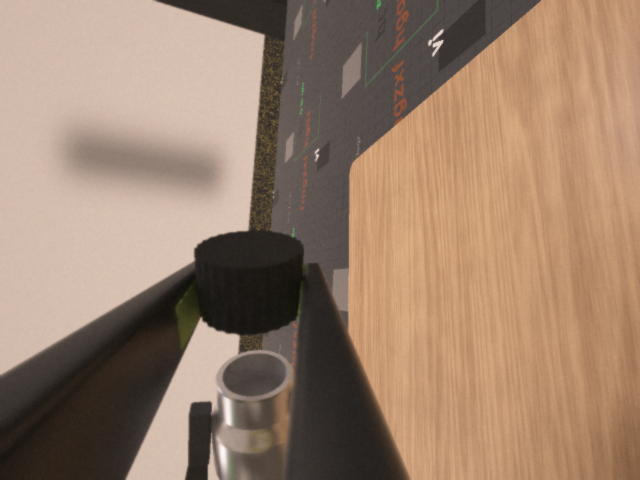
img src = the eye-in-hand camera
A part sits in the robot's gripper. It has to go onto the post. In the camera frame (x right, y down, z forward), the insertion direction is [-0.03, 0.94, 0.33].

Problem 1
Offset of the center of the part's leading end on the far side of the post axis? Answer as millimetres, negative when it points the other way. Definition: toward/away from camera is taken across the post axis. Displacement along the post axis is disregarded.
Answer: -0.2
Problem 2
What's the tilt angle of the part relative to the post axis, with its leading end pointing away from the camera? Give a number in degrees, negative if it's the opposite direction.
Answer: 0
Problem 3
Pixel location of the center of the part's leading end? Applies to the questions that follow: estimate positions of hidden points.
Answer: (252, 306)
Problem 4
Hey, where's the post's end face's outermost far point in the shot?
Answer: (254, 350)
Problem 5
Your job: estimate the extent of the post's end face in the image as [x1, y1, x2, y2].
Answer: [216, 350, 292, 400]
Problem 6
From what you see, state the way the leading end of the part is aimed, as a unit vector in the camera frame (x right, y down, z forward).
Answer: [-0.03, 0.94, 0.33]
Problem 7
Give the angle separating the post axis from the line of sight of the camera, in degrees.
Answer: 51°
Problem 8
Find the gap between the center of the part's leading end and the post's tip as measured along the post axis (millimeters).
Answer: 28.5 mm
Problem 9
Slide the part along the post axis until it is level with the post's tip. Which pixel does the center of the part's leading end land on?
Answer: (254, 373)
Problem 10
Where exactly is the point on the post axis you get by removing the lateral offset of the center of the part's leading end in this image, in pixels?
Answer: (252, 305)
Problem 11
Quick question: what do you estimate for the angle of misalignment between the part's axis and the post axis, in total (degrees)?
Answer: 0°
